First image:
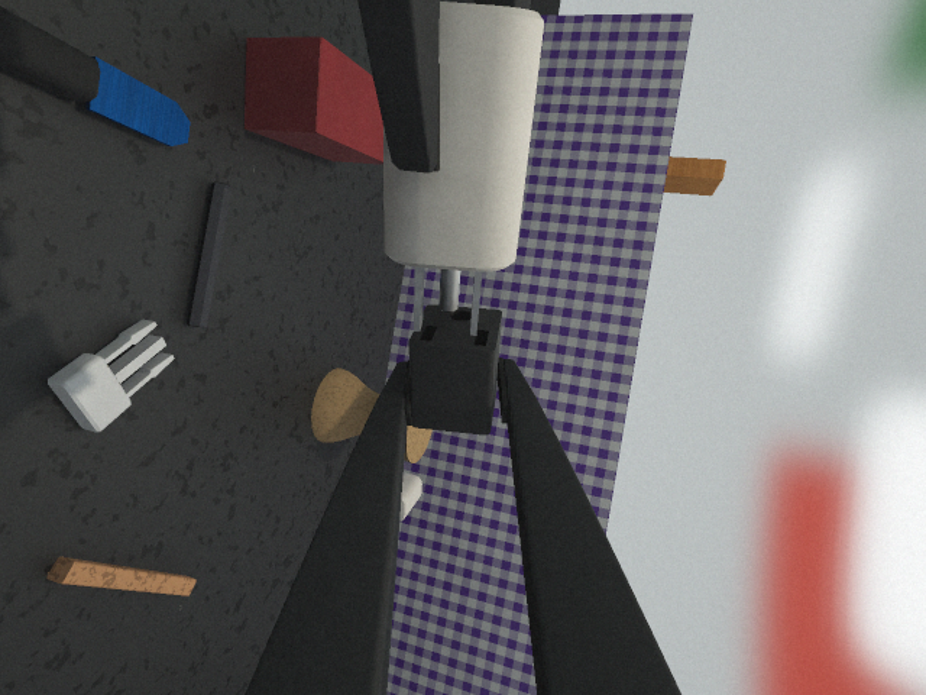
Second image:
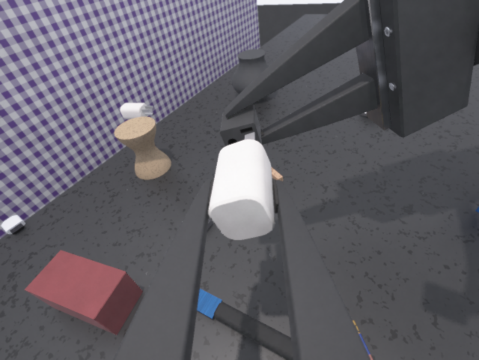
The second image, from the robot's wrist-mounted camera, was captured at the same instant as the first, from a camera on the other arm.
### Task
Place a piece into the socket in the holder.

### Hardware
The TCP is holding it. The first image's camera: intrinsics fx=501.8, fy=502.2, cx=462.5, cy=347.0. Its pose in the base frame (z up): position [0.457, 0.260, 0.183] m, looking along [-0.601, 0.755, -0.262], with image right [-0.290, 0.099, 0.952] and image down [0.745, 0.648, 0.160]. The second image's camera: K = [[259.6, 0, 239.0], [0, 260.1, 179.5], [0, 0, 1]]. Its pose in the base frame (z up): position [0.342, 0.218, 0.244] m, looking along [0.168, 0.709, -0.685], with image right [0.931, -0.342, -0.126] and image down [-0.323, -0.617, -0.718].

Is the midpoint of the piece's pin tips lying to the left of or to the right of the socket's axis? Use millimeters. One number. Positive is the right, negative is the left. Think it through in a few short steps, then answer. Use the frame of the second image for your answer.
Tip at (246, 145), socket at (241, 140)
Gap along the axis ≈ 2.8 mm
Pushed straight in, it lands at (246, 142)
Its miss has a component of 4.9 px to the right
Scale that way ≈ 1.57 px/mm
Offset = 4.9 / 1.57 = 3.1 mm
Answer: 3.1

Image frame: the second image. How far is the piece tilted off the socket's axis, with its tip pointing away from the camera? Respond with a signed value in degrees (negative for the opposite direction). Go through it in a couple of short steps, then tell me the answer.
If it were straight, the piece would be seen about 36° from end-on
It's seen about 34° from end-on
Its back end leans 36 - 34 = 2° nearer to the camera, so its tip points further from the camera
Answer: 2

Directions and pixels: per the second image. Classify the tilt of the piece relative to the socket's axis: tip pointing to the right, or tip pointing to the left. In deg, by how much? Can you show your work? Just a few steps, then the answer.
Tip at (246, 145)
50 mm back along its center line: (242, 202)
If it were straight, that would be at (246, 205)
The difference has a component of 3.1 px to the left
At about 2.05 px/mm, that's 3.1 / 2.05 = 1.5 mm
Its back end leans asin(1.5 / 50) = 2° that way, so its tip points to the right
Answer: Right, 2°

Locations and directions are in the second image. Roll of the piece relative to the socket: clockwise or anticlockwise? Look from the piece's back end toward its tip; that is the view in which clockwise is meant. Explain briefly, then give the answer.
Across its tip, its midline runs from (234, 148) to (258, 140)
Matched to the socket, that would run from (233, 147) to (258, 142)
So it's rolled about 7° anticlockwise
Answer: Anticlockwise

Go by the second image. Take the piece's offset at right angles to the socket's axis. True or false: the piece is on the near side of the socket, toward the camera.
False

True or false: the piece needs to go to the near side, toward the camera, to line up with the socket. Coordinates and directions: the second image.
True
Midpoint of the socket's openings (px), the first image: (458, 325)
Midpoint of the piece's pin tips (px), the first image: (447, 319)
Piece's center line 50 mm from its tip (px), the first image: (460, 83)
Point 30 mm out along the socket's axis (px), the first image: (460, 202)
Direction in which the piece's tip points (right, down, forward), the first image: [-0.07, 0.88, 0.48]
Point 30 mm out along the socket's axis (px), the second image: (240, 171)
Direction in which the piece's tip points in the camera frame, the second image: [0.05, -0.66, 0.75]
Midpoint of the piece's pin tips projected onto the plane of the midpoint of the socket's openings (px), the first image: (447, 329)

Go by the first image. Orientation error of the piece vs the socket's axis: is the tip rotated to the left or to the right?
Left

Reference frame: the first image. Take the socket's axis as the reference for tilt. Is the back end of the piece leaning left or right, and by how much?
Right, 3°
